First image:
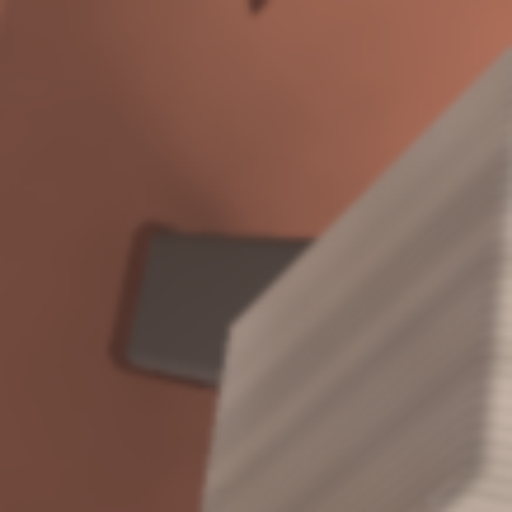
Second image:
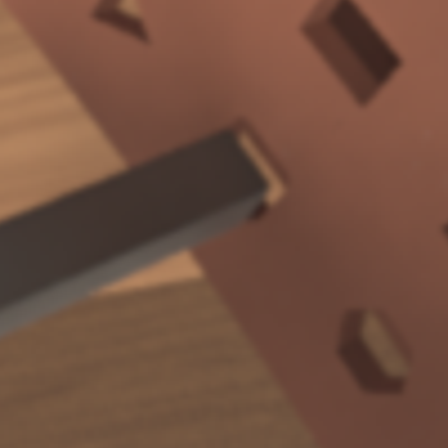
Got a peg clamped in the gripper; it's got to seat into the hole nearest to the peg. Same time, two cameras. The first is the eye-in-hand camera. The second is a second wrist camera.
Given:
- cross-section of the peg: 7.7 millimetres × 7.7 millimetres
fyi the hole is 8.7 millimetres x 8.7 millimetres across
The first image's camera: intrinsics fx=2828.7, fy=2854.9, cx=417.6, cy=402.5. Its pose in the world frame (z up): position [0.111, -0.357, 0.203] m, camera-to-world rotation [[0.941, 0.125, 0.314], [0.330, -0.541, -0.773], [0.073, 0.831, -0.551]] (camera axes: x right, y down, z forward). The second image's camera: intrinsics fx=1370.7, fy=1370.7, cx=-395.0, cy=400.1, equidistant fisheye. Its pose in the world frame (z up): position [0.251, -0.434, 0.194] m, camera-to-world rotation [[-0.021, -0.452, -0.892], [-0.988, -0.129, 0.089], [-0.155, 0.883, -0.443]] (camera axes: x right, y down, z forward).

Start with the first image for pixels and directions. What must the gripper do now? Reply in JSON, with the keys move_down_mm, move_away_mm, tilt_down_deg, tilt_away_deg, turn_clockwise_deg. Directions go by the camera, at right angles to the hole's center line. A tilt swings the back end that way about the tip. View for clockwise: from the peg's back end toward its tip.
{"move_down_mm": 0.0, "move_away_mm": 0.1, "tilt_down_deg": 0, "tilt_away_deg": 0, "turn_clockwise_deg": 0}
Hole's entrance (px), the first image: (191, 307)
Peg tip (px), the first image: (202, 310)
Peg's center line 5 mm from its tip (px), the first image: (234, 313)
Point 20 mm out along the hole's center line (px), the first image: (325, 323)
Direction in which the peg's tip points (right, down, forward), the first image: [-0.41, -0.07, 0.91]
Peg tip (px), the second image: (232, 177)
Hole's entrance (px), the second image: (246, 170)
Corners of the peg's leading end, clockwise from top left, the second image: (227, 124), (273, 186), (236, 228), (193, 168)
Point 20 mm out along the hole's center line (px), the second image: (108, 230)
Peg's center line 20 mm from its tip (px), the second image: (91, 238)
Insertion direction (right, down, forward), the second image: [0.88, -0.37, 0.29]
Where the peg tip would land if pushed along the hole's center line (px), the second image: (246, 171)
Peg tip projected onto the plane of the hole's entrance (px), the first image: (189, 308)

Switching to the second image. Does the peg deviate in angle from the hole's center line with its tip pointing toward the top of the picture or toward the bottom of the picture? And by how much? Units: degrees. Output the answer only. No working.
0 degrees
